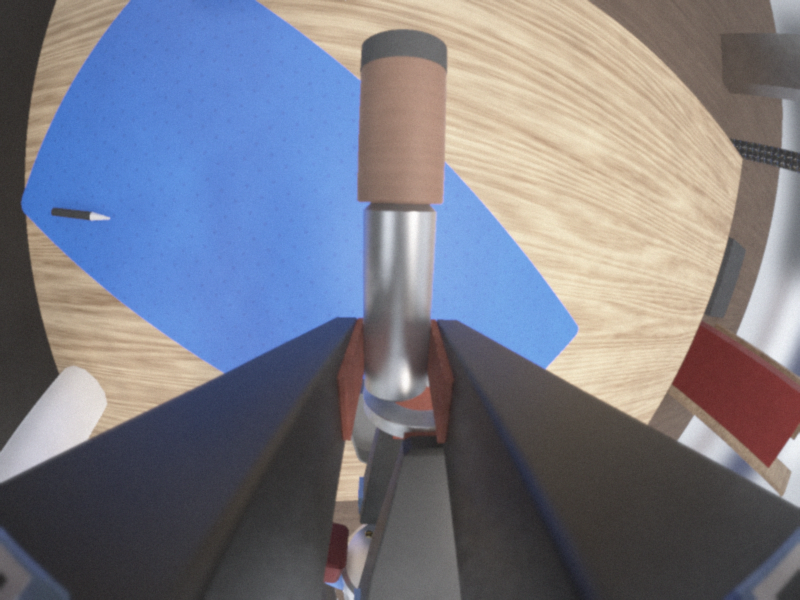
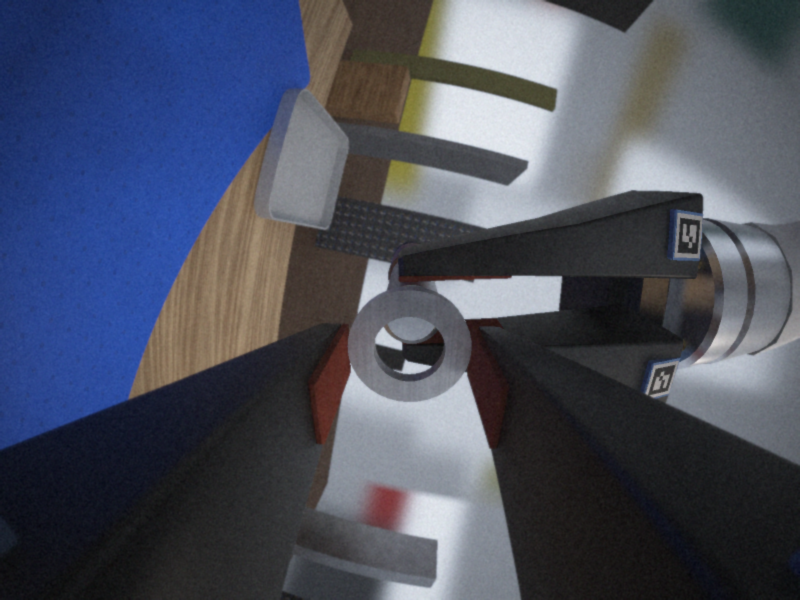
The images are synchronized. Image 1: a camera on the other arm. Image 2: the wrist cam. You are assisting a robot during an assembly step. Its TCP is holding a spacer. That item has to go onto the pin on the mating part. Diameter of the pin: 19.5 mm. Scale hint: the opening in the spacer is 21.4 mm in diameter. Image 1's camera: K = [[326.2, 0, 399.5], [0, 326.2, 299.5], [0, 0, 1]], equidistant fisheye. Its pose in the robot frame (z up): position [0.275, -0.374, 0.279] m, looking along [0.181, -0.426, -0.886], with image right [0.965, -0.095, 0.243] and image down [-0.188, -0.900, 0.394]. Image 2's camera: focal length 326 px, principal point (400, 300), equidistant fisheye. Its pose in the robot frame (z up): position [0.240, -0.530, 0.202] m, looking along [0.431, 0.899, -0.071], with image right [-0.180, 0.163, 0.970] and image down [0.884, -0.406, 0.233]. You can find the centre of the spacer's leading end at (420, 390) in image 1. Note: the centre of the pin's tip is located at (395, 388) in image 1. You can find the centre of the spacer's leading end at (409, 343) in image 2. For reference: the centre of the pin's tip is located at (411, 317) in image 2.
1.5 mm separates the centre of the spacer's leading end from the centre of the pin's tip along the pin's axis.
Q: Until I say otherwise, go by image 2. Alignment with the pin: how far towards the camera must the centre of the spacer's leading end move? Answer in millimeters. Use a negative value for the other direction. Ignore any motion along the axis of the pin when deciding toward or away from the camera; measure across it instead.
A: 8.3
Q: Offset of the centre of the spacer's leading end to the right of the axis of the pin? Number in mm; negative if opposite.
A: -0.5
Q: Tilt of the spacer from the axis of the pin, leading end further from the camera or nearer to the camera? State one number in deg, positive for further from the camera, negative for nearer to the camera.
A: 0
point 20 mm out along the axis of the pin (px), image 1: (394, 434)
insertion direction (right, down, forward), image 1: [0.03, -0.95, -0.30]
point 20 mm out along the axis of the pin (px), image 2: (411, 344)
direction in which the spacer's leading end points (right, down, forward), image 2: [0.04, -0.29, 0.96]
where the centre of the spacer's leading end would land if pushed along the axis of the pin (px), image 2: (409, 342)
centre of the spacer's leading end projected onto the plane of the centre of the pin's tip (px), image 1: (421, 387)
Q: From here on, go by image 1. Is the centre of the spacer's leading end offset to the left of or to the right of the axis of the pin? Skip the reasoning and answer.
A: right
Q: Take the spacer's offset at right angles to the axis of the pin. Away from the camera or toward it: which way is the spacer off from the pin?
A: away
